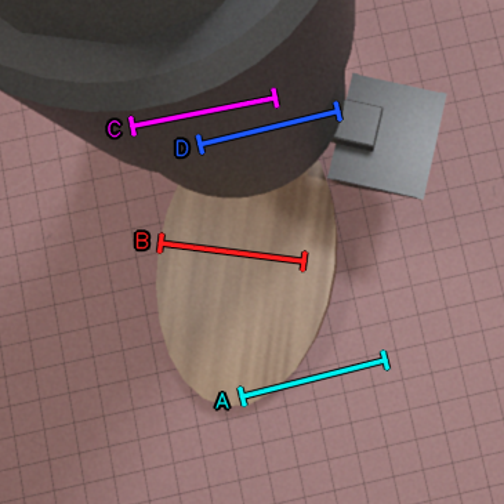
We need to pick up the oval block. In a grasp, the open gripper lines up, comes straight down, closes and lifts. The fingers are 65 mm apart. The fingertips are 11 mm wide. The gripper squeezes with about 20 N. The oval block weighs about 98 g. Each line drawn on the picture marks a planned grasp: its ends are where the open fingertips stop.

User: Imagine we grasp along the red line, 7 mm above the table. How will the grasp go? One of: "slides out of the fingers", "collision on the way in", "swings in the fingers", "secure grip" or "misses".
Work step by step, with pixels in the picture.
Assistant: Open fingertips: [160, 243] and [303, 261]
Way in: a finger hits the oval block at [301, 245].
Answer: collision on the way in
